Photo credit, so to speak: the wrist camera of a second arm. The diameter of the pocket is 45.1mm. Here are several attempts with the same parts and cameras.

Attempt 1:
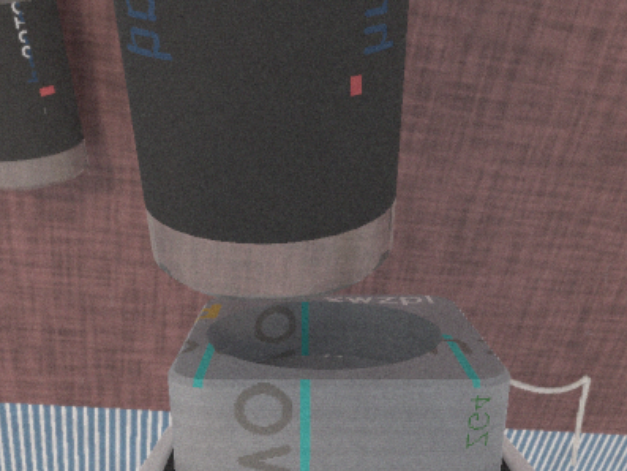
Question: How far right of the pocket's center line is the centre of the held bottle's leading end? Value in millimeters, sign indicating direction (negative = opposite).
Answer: -9
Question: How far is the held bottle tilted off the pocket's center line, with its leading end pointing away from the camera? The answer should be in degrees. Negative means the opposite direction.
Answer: 16
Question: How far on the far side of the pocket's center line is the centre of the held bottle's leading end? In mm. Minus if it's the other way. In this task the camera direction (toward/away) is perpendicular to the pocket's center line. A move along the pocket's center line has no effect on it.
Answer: 1
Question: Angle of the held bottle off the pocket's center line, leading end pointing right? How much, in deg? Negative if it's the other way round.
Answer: 1
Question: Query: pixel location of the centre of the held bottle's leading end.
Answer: [273, 248]
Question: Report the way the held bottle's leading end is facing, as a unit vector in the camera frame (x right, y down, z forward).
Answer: [0.01, 0.80, 0.59]

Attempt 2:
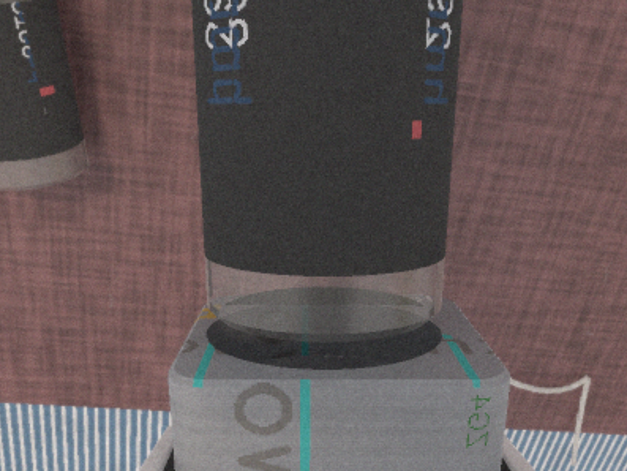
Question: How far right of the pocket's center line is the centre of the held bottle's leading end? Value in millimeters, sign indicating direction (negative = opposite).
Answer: 0
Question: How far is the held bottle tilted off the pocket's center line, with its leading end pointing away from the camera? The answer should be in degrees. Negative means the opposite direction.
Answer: 0
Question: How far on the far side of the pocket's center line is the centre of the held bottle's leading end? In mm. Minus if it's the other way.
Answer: 0
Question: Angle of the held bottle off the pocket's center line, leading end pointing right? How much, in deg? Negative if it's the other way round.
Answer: 0
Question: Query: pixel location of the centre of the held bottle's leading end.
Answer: [323, 310]
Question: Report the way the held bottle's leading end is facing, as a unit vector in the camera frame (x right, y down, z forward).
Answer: [0.00, 0.94, 0.35]

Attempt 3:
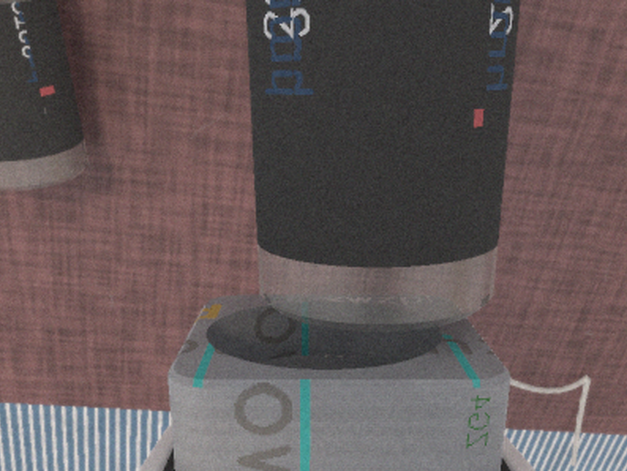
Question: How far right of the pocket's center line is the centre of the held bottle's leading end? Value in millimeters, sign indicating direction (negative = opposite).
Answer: 10
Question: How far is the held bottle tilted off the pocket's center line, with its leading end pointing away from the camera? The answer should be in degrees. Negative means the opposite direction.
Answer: 3
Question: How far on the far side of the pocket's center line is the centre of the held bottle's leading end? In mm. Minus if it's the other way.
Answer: 2
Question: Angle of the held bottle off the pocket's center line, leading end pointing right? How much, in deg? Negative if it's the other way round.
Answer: 1
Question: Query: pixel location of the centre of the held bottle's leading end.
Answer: [374, 296]
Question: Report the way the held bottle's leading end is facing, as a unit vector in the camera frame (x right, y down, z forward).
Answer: [0.02, 0.91, 0.40]

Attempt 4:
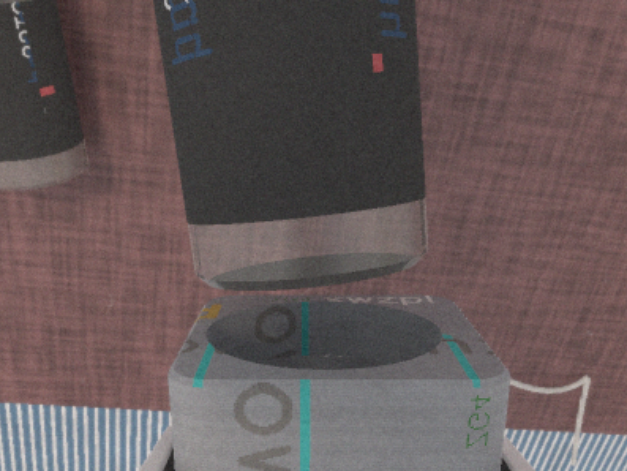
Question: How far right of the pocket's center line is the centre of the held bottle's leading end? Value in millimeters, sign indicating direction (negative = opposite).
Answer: -2
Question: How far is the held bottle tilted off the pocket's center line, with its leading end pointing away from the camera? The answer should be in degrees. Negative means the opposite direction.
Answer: -3
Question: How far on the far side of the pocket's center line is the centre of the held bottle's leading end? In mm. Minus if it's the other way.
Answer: 3
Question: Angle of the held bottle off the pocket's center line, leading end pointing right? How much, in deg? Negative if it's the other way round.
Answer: 6
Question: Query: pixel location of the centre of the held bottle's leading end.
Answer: [312, 269]
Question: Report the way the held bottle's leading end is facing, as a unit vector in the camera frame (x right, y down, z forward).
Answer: [0.11, 0.95, 0.30]

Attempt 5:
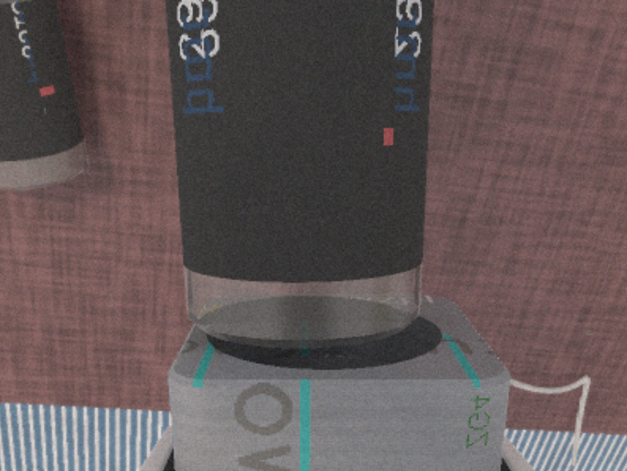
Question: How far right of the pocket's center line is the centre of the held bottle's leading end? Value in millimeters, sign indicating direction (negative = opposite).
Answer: -4
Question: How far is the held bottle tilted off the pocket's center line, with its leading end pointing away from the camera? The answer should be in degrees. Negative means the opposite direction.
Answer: -1
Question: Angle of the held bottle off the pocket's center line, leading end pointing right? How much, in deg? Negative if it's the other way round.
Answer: 1
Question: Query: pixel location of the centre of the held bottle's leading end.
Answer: [303, 318]
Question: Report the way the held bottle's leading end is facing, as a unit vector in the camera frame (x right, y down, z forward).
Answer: [0.01, 0.94, 0.33]

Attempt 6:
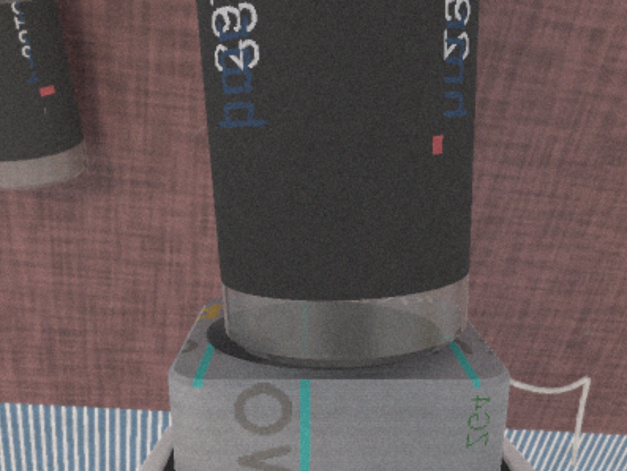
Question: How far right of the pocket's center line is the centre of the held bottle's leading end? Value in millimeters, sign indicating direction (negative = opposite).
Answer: 4
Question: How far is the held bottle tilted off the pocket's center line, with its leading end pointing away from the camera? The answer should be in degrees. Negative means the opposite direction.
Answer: 0
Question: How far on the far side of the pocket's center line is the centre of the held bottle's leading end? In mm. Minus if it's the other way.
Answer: -5
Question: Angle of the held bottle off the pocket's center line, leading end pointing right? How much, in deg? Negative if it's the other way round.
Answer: 3
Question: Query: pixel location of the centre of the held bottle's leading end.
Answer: [345, 331]
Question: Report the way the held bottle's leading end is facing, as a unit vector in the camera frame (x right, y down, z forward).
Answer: [0.05, 0.93, 0.35]
